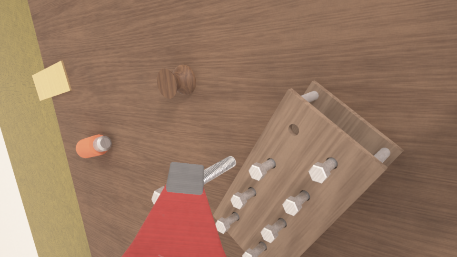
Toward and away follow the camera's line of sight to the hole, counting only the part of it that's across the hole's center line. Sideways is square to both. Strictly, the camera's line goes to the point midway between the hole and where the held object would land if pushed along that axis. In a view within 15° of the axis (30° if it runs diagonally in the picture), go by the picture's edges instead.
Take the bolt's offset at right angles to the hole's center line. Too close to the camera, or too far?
Too far.
